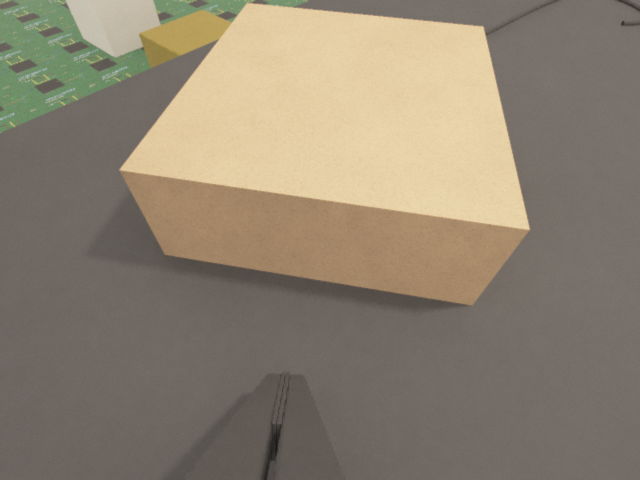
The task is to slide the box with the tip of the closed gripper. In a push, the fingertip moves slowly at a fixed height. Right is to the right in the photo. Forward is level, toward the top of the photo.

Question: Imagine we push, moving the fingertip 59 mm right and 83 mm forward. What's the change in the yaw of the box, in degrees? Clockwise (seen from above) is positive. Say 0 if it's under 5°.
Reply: -19

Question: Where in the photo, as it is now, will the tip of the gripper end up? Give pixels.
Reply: (414, 214)

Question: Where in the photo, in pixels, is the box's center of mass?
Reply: (340, 128)

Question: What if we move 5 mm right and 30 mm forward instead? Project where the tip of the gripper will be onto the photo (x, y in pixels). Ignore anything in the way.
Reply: (303, 310)
